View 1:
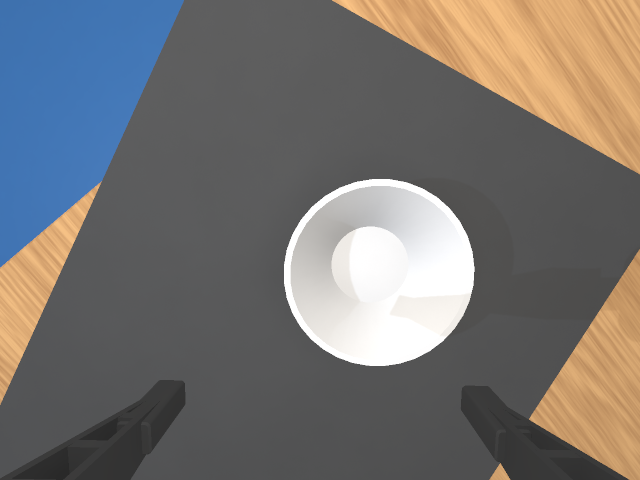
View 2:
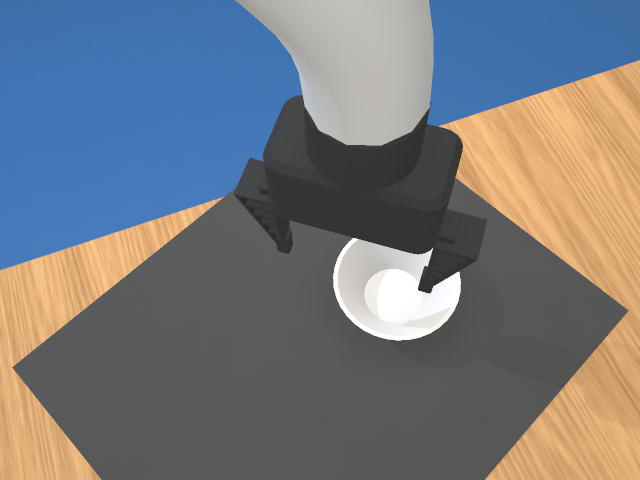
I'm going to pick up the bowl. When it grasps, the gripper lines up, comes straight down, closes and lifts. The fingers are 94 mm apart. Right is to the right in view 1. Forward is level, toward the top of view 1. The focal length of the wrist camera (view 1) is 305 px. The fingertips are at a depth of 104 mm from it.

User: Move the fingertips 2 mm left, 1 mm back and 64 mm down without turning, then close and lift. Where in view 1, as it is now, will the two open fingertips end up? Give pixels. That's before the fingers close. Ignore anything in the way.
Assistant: (234, 326) and (405, 329)

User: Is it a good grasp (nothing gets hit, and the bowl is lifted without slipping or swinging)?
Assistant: No.
